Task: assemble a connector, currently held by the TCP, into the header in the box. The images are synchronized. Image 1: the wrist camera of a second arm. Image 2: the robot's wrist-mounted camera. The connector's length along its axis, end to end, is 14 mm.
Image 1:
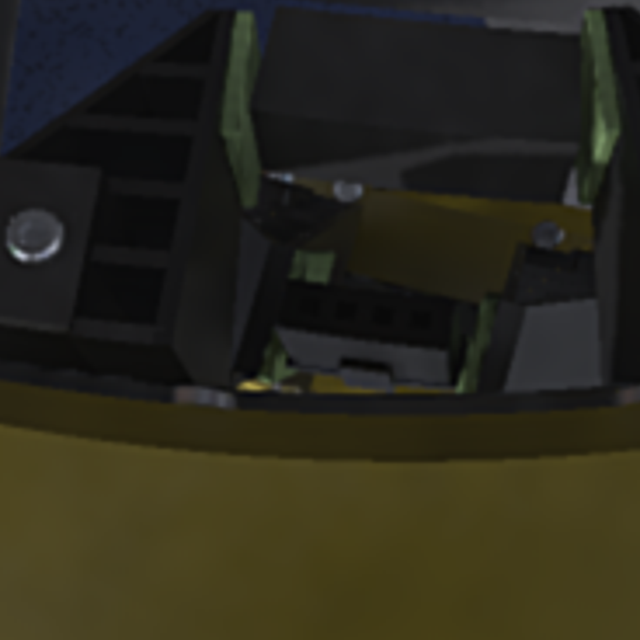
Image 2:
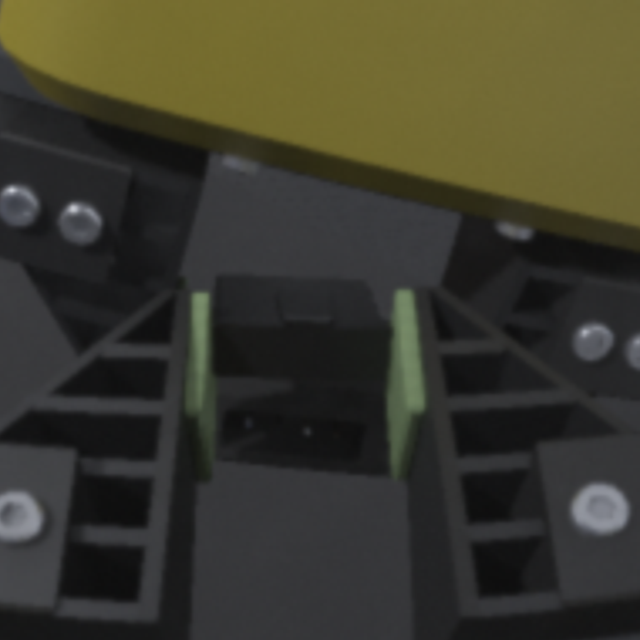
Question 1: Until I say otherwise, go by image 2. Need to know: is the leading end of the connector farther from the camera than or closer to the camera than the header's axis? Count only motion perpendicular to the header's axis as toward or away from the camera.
Closer
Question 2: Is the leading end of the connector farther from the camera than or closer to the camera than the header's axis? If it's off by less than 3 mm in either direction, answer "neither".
Closer
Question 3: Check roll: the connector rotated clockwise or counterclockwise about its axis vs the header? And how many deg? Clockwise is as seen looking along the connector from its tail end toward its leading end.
Counterclockwise, 2°
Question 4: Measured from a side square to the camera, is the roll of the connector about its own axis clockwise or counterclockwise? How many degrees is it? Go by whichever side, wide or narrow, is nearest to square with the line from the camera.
Clockwise, 19°
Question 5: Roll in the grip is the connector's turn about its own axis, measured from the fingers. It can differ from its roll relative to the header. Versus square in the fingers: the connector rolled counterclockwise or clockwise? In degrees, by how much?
Clockwise, 6°
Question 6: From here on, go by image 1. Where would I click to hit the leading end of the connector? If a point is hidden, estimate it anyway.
(364, 313)
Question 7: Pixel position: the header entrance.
(424, 147)
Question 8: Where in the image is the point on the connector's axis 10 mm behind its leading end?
(374, 344)
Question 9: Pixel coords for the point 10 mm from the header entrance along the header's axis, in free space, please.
(422, 185)
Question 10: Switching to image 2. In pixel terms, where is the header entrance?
(292, 436)
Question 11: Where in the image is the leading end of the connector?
(289, 298)
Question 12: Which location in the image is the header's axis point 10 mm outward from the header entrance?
(293, 478)
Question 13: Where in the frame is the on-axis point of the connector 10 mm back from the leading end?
(299, 335)
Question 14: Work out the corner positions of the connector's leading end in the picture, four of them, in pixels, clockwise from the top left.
(215, 272), (367, 278), (360, 323), (211, 318)
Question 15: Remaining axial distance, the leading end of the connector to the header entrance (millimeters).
1 mm
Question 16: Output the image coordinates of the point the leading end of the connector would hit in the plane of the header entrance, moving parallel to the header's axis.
(289, 294)
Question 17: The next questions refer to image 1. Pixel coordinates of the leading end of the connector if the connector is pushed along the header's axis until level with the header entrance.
(364, 309)
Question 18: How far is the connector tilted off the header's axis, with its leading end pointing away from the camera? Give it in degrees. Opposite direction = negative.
1
